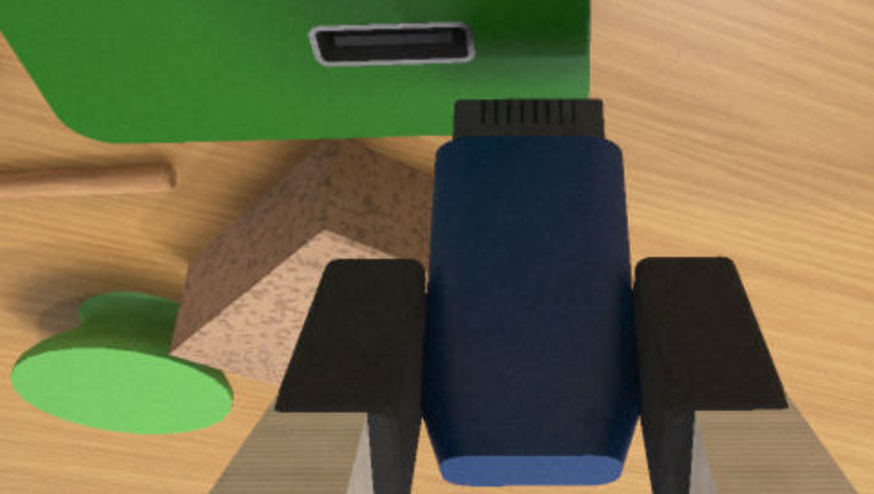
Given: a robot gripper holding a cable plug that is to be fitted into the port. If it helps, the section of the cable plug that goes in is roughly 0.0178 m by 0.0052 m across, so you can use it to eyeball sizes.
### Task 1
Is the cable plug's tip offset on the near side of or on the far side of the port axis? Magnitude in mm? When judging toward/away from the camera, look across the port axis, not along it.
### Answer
3 mm to the far side

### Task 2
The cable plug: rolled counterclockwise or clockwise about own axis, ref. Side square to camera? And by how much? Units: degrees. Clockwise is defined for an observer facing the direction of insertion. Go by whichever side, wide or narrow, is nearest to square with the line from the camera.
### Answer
0.0°

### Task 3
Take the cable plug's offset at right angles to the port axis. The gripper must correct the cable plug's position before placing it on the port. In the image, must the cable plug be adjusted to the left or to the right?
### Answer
To the left

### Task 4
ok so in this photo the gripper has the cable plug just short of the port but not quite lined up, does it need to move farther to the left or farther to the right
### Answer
farther to the left

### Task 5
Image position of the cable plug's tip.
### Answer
(528, 111)

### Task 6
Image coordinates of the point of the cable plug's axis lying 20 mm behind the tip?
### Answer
(529, 252)

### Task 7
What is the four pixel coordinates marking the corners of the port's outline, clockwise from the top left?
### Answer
(313, 30), (465, 26), (469, 57), (323, 62)

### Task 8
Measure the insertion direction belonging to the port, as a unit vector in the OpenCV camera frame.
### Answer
[0.00, -0.81, 0.59]

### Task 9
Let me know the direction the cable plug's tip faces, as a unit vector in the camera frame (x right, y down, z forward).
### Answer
[0.00, -0.81, 0.59]

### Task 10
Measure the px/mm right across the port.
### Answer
8.3

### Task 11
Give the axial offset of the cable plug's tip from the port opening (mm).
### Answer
7

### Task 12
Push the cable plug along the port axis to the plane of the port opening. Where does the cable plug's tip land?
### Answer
(528, 70)
